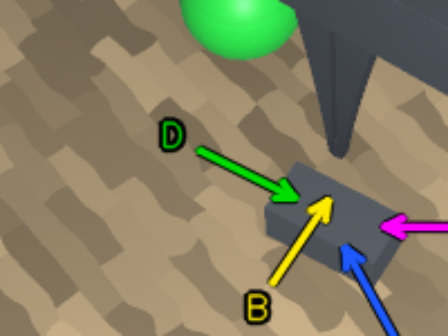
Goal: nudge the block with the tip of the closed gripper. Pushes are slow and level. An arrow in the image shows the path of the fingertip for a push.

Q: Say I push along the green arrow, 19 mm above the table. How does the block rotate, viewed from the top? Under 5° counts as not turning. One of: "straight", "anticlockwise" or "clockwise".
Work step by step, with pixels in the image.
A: The push goes from (199, 150) to (294, 197).
In the image, it goes mostly right.
The center of mass is at (334, 225). Projected to the push's height, it's at (334, 218).
The push's line passes through the center of mass.
Pushing right, through the center of mass, slides it with almost no turn.
Answer: straight
